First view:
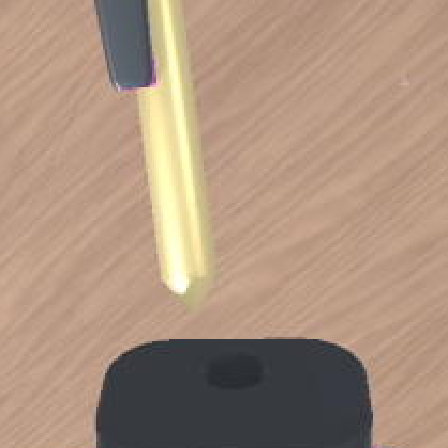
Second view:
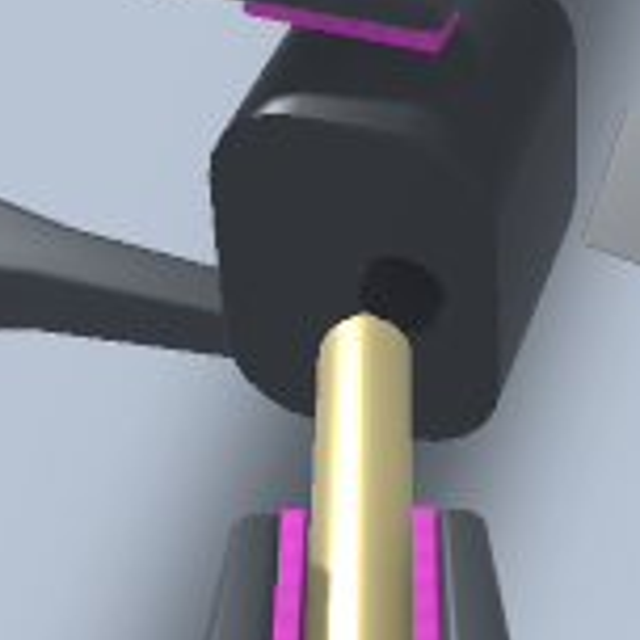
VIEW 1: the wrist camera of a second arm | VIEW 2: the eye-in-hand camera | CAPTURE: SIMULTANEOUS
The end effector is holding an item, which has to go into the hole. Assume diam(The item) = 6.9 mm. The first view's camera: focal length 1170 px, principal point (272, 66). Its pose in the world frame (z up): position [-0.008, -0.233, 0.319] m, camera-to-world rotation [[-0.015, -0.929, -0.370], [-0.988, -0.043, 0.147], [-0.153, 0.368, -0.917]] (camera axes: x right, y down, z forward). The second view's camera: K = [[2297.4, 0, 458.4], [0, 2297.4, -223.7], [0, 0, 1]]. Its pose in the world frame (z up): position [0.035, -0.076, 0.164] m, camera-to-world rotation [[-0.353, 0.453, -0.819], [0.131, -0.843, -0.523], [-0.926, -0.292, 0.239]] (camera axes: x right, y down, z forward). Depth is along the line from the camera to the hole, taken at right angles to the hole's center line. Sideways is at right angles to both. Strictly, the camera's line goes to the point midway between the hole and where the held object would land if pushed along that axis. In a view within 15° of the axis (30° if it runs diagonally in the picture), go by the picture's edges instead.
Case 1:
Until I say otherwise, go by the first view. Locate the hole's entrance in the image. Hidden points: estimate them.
(234, 371)
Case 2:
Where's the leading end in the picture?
(193, 307)
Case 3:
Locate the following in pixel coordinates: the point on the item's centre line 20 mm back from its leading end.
(172, 145)
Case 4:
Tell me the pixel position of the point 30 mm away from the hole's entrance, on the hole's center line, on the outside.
(230, 147)
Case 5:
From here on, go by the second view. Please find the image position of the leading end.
(365, 323)
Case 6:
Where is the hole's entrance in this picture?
(401, 294)
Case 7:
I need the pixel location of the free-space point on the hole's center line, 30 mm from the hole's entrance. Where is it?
(266, 576)
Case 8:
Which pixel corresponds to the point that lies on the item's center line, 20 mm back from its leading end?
(362, 495)
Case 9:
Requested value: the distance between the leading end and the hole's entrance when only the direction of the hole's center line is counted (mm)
8.8 mm
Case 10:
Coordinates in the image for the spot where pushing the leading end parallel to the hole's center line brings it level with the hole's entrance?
(401, 249)
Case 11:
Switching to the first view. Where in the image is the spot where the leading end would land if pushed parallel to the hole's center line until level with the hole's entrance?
(195, 370)
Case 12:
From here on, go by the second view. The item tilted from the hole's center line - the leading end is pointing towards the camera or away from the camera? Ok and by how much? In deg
away, 14°
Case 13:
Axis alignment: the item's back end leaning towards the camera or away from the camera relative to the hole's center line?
towards
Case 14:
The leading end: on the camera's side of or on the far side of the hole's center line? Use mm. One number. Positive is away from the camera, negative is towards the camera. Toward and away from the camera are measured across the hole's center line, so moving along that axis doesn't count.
-4.5
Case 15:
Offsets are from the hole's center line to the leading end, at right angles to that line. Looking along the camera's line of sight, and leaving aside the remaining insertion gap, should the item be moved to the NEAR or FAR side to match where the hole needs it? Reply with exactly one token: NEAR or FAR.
FAR
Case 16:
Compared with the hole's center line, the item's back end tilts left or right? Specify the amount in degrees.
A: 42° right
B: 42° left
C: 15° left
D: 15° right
D
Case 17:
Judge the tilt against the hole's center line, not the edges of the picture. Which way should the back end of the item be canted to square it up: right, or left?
It should be canted left.
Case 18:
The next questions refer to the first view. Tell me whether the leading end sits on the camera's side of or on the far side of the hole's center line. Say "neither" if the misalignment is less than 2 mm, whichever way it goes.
neither
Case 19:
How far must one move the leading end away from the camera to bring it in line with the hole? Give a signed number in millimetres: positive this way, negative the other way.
-0.5
